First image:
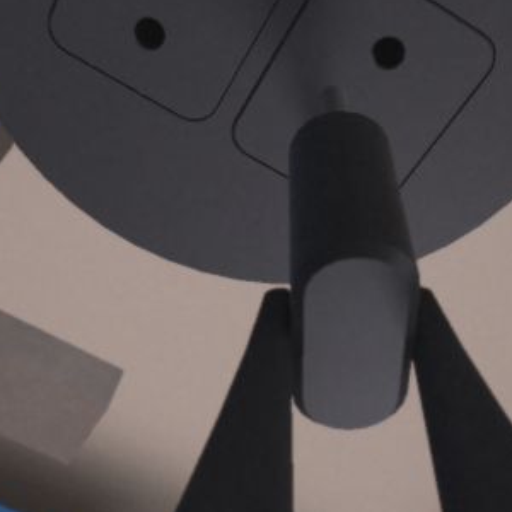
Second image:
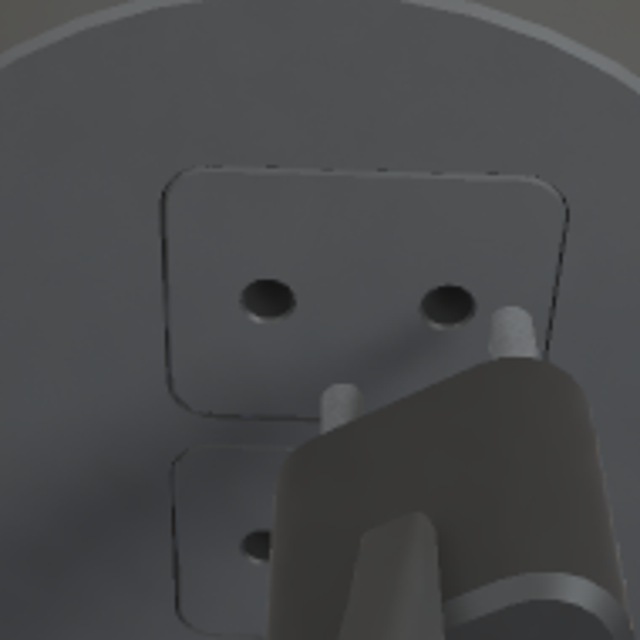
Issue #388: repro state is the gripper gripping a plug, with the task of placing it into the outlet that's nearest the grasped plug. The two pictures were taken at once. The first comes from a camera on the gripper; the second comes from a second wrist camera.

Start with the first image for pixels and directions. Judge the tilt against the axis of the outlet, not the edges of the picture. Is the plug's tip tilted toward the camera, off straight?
Yes.
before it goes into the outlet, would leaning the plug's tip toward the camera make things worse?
yes
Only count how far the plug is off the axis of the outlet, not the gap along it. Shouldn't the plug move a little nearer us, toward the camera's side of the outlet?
Yes
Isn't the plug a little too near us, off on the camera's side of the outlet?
No
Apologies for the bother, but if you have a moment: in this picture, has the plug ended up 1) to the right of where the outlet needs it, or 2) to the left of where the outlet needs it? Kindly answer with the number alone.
2
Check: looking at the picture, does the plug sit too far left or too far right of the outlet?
Too far left
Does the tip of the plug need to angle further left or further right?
Further right
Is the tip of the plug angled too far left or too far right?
Too far left
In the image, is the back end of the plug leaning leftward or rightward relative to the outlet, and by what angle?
Rightward, 6°
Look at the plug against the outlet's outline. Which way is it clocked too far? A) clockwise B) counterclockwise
B
